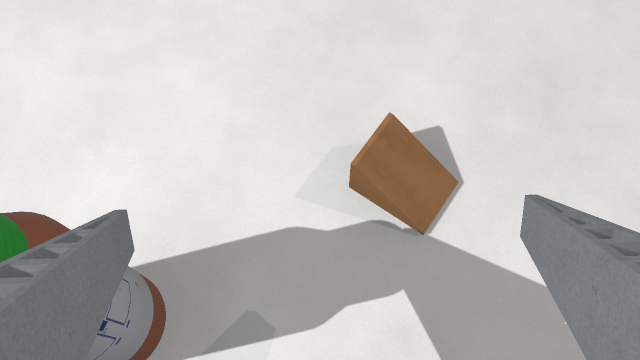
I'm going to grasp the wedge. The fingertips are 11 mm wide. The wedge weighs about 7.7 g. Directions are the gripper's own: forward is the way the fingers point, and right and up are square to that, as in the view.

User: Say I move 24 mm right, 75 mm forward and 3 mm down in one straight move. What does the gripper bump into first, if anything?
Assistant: Nothing

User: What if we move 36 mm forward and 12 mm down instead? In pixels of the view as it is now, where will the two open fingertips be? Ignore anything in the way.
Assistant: [174, 210] and [476, 199]

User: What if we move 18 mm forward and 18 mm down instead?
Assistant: [162, 255] and [492, 243]

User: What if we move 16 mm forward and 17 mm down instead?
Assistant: [159, 258] and [495, 246]

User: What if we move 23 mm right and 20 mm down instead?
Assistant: [232, 295] and [603, 282]

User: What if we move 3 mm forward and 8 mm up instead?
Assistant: [129, 194] and [521, 180]

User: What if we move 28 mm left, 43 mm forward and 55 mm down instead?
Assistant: [119, 312] and [383, 303]
